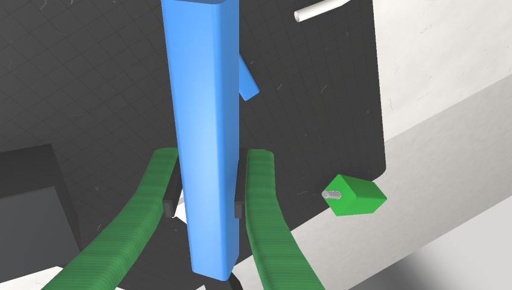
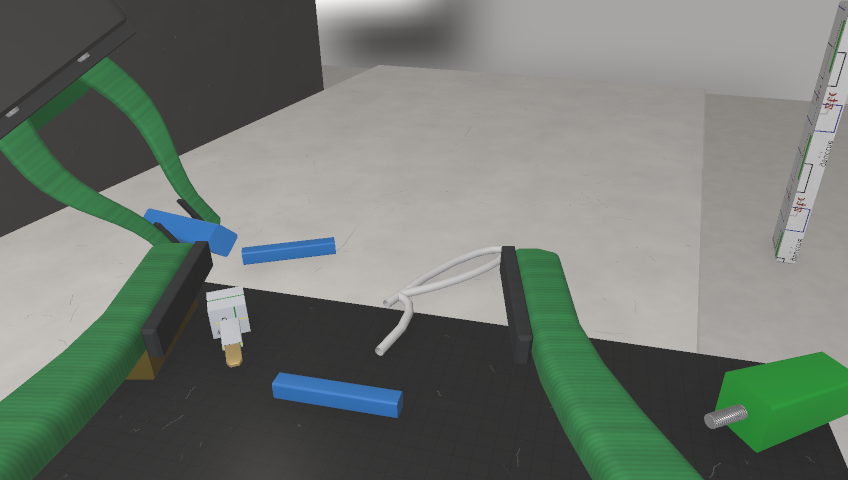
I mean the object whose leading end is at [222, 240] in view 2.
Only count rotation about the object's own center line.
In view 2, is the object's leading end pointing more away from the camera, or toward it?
toward
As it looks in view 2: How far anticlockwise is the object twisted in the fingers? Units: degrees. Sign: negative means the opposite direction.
17
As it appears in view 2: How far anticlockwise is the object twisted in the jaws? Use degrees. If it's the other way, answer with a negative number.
17
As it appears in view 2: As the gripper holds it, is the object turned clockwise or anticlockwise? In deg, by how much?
17° anticlockwise
